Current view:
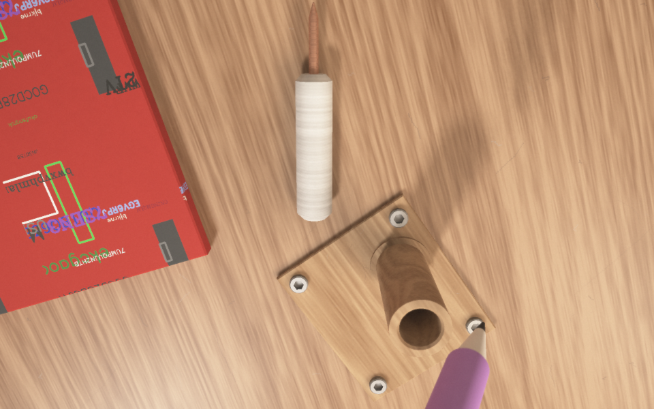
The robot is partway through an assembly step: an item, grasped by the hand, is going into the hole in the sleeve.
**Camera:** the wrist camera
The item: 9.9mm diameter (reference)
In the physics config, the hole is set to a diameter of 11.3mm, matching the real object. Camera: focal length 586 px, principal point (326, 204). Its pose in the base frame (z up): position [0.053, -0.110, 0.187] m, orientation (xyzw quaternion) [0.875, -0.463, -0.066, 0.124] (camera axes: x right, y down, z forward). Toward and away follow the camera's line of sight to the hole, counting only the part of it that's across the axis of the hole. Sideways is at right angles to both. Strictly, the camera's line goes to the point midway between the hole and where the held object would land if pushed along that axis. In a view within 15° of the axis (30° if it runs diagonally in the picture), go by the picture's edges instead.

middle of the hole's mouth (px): (420, 329)
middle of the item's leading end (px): (483, 323)
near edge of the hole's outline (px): (412, 311)
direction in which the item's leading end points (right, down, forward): [0.40, -0.29, 0.87]
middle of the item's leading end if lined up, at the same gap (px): (422, 333)
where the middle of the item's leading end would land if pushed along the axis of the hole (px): (480, 318)
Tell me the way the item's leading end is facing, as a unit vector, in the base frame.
[0.26, -0.31, -0.92]
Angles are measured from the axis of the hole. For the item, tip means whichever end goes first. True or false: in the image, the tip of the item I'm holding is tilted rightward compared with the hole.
True
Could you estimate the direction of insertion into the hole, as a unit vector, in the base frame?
[0.00, 0.00, -1.00]
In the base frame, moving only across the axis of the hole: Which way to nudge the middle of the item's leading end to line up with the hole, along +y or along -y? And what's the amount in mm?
+y, 11 mm
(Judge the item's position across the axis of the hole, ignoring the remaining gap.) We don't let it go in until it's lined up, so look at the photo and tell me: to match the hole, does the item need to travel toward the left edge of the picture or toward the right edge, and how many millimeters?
Toward the left edge, 16 mm
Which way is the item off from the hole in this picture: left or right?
right
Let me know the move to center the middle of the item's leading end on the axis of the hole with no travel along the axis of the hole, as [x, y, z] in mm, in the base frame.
[-11.3, 11.3, 0.0]
